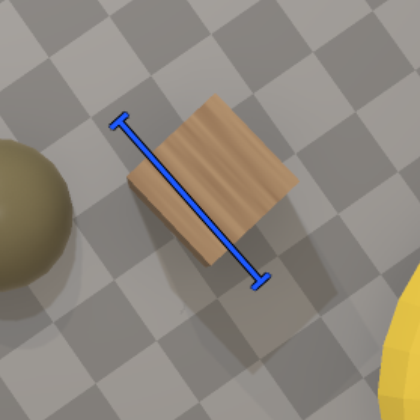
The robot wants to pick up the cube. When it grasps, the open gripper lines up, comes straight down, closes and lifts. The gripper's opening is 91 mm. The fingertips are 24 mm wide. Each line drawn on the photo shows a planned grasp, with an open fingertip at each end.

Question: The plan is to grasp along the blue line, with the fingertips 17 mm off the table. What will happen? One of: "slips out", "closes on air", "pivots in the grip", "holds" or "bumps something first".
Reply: holds
